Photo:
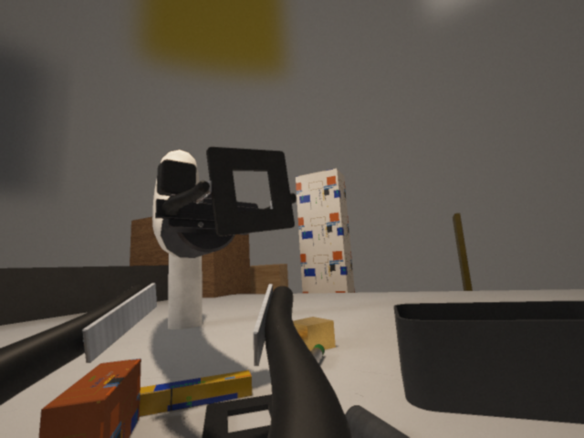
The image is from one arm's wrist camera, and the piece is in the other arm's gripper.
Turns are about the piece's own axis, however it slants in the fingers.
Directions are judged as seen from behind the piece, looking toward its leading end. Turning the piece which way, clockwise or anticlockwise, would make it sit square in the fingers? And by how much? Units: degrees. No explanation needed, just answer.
anticlockwise, 8°
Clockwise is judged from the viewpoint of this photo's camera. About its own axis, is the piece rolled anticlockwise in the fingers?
yes
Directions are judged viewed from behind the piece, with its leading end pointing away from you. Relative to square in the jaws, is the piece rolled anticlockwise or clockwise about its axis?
clockwise
